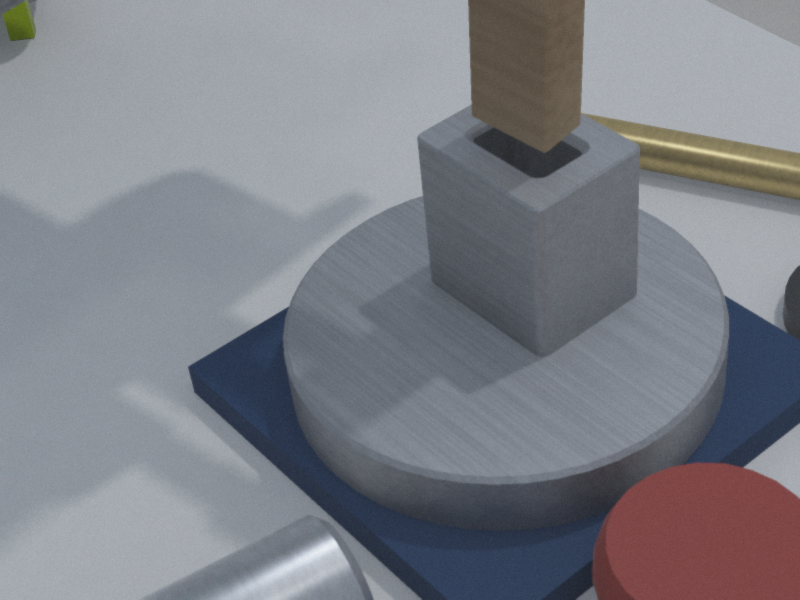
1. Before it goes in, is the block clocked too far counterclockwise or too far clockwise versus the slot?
counterclockwise
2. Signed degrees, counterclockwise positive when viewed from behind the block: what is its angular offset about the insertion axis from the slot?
+8
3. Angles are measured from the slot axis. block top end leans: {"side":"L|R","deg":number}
{"side":"R","deg":2}
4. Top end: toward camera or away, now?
toward
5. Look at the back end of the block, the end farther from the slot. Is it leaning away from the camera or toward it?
Toward it
